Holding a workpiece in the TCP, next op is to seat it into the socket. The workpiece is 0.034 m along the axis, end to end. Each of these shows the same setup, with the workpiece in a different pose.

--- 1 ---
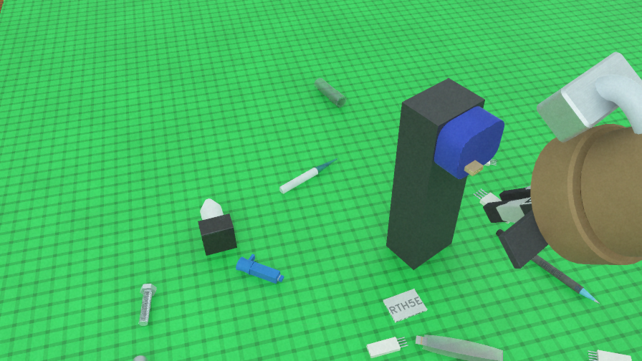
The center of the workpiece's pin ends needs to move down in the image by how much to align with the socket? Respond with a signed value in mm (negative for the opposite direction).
-12.9

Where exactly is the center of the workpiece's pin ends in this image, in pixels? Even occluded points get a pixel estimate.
(477, 191)

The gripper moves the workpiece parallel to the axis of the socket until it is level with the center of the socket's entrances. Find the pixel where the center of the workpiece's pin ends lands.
(468, 185)

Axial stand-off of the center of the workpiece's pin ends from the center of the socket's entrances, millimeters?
8.7 mm

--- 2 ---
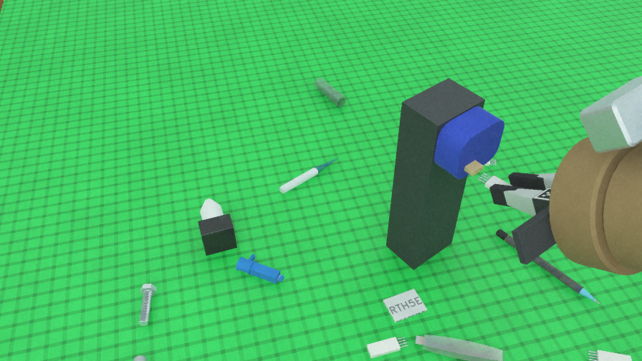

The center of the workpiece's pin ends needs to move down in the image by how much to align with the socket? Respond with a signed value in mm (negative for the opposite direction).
-1.9

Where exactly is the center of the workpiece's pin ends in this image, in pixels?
(480, 175)

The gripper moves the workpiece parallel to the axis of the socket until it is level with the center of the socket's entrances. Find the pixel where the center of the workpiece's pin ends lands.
(476, 173)

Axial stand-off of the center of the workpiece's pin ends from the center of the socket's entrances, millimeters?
4.0 mm

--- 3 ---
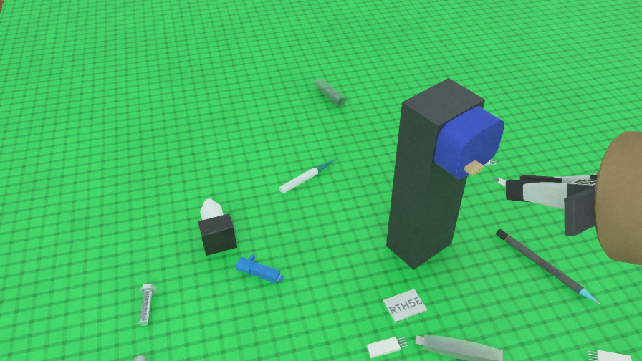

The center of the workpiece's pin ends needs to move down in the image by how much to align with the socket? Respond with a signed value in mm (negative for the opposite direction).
2.6

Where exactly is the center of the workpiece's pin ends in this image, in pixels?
(495, 178)

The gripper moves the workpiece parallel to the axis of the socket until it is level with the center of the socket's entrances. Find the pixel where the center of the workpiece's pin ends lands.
(482, 169)

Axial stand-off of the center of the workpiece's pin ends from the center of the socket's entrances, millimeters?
11.9 mm

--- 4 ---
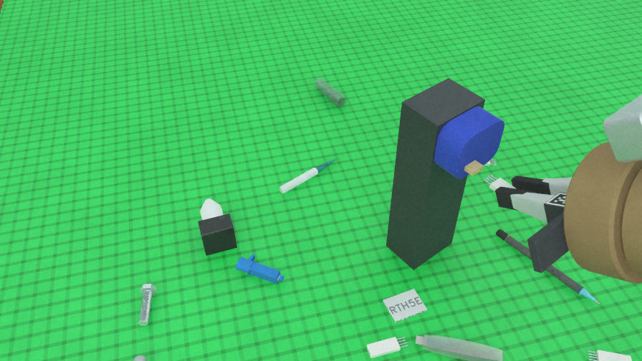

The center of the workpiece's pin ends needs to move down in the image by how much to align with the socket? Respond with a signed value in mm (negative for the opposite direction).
0.0

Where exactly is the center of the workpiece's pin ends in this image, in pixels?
(486, 177)

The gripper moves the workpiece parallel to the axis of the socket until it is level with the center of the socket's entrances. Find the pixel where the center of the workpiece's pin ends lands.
(478, 171)

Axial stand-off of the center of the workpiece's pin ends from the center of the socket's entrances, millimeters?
8.4 mm
